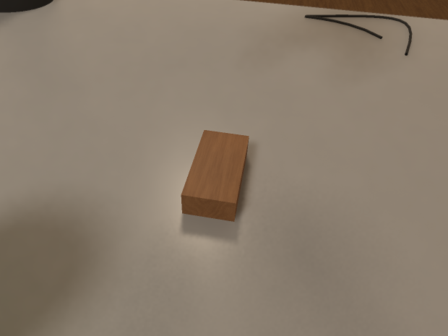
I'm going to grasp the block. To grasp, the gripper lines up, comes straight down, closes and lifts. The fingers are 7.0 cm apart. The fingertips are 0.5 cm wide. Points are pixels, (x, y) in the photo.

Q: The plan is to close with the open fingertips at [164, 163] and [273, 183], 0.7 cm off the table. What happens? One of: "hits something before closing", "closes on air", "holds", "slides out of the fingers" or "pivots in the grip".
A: holds
